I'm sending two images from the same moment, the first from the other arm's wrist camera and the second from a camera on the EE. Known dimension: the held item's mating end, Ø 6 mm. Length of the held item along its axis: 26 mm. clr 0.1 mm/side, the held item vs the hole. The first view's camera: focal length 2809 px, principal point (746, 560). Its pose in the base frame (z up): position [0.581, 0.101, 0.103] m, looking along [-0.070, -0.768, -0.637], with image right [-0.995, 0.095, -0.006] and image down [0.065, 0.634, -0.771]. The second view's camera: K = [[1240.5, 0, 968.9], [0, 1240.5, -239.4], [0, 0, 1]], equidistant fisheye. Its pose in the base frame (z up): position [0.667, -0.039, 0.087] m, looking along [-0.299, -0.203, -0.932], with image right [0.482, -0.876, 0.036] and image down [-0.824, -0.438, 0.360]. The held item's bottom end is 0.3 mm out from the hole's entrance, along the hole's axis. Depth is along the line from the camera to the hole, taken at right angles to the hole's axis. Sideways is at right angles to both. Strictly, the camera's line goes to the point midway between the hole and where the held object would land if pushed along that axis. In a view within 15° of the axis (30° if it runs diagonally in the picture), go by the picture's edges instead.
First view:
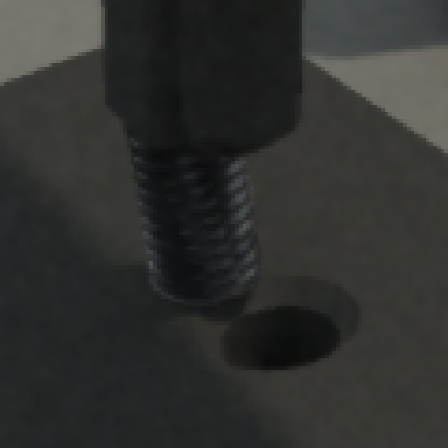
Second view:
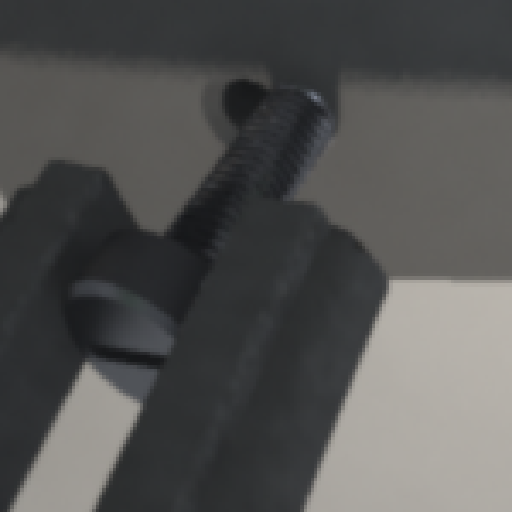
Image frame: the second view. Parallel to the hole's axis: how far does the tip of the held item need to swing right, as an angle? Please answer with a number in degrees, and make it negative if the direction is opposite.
-2
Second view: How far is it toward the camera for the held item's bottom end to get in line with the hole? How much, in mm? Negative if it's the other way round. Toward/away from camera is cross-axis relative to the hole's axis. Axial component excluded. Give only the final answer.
-4.6
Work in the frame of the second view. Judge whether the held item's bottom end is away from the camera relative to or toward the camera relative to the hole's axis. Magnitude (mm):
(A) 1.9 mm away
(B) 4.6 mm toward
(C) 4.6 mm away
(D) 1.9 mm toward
B
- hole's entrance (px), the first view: (277, 321)
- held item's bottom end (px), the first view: (207, 277)
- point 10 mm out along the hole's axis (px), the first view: (254, 154)
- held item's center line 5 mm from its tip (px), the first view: (195, 198)
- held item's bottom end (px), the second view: (303, 114)
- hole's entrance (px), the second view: (249, 120)
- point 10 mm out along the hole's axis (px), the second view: (193, 203)
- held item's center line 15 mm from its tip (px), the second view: (211, 244)
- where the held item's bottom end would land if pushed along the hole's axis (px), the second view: (304, 112)
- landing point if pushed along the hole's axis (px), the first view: (207, 281)
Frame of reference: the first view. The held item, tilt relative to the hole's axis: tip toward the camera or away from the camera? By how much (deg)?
2 degrees away
